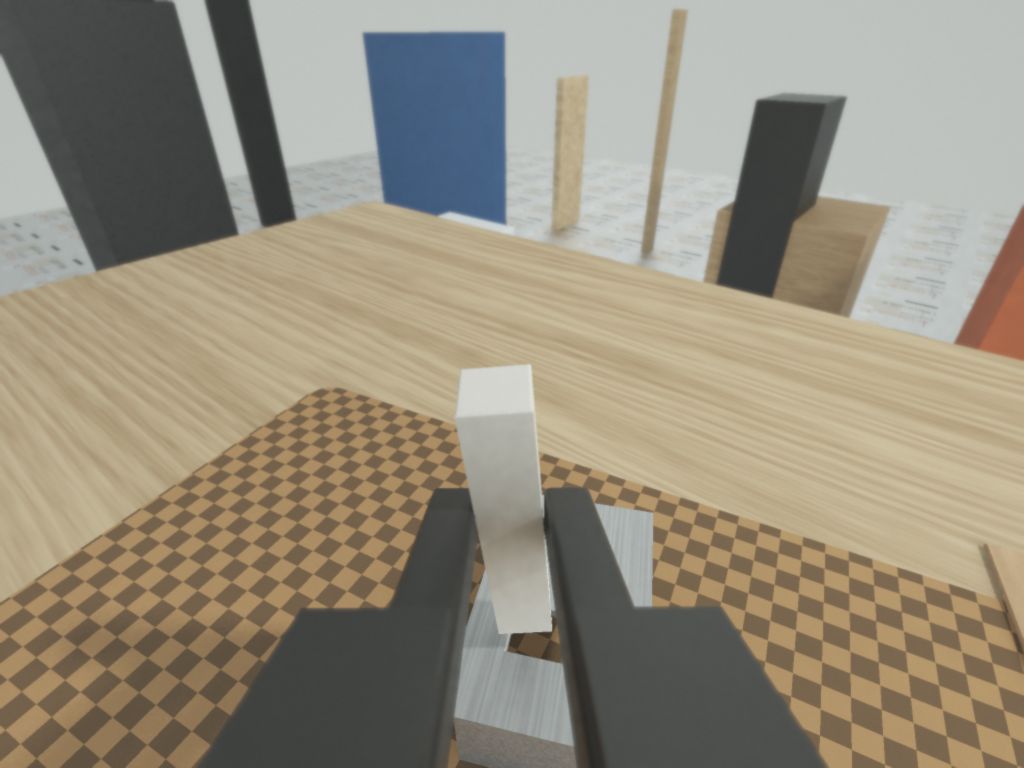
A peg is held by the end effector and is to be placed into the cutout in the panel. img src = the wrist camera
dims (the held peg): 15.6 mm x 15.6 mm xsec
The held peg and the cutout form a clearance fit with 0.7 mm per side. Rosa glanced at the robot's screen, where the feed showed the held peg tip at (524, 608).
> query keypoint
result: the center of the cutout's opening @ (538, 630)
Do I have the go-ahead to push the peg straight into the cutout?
No. Tilt the peg's tail end 5° to the right and 5° away from the viewer, pivoting on its tip. Turn it 13° clockwise, as seen from its tail end. Shift the peg 4.3 mm to the right. Then slide it straight in.
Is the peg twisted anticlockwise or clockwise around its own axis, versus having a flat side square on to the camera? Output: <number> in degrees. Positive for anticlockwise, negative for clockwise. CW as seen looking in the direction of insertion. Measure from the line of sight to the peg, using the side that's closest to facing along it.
-6
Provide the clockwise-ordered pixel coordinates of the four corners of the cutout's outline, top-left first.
(517, 602), (568, 612), (560, 662), (505, 650)
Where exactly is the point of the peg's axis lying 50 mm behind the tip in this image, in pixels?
(510, 500)
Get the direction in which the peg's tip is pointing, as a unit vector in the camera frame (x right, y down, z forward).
[0.09, 0.79, 0.61]
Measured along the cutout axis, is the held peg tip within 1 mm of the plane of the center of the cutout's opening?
no
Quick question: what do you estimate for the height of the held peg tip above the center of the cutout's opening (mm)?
10.9 mm
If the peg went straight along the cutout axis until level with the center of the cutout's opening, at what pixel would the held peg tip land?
(524, 629)
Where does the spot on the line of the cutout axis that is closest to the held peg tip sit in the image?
(539, 609)
